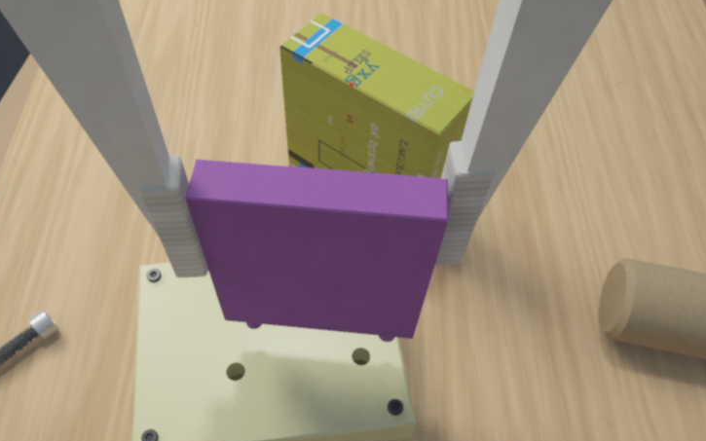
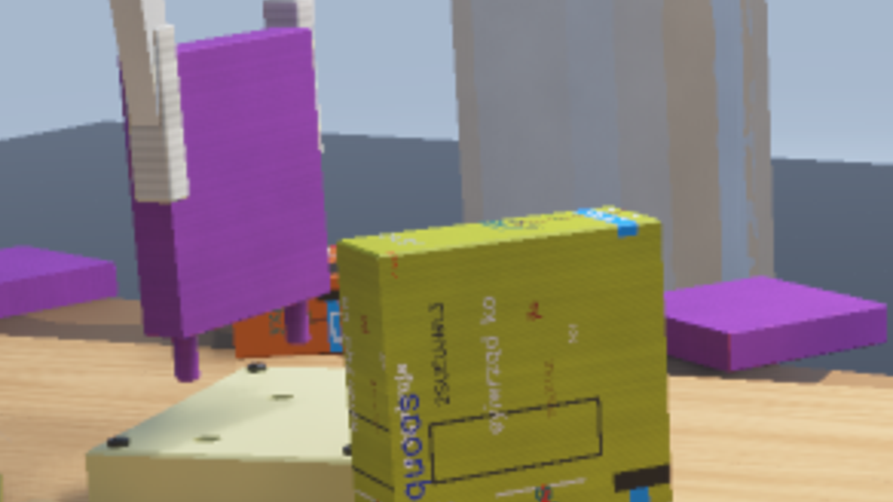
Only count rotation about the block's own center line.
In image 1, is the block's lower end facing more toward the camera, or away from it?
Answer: away

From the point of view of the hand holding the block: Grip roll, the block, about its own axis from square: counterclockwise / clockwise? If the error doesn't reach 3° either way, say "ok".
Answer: clockwise

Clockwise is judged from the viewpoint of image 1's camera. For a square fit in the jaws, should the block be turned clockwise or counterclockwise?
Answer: counterclockwise

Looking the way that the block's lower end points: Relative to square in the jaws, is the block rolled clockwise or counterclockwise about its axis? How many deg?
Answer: 9° clockwise

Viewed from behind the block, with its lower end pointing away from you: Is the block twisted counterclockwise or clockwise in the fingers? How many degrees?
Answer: 9° clockwise
